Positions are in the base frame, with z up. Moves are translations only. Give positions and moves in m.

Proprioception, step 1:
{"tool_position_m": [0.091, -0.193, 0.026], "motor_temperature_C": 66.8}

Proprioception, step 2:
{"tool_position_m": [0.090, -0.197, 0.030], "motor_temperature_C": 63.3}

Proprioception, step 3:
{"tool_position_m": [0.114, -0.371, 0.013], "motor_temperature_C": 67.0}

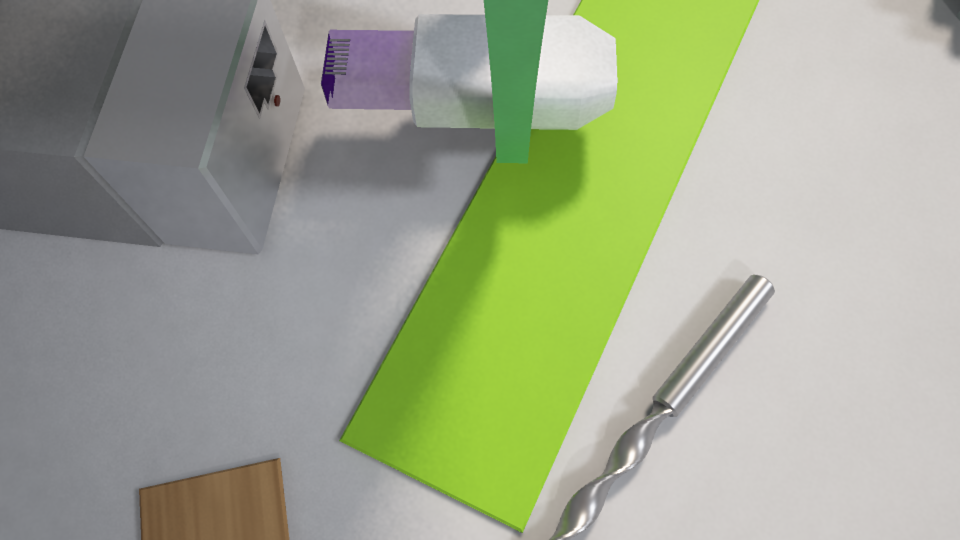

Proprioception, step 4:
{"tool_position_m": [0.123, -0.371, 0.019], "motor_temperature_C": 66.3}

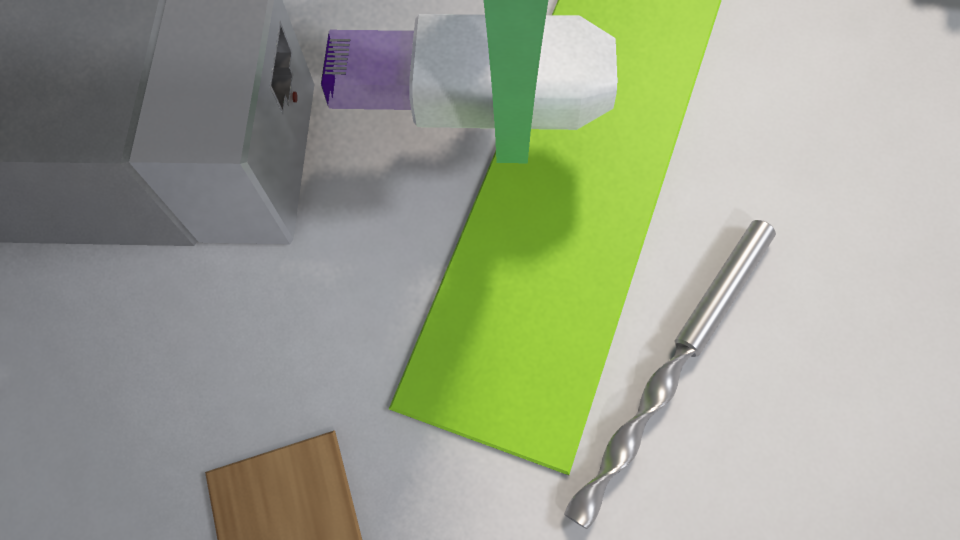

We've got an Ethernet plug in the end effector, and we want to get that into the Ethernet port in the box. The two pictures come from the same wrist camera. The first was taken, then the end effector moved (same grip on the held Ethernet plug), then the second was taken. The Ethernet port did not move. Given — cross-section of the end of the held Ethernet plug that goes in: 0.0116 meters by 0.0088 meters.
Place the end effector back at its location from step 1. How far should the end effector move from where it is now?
[-0.032, 0.178, 0.007]

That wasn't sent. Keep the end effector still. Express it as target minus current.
[0.000, 0.000, 0.000]
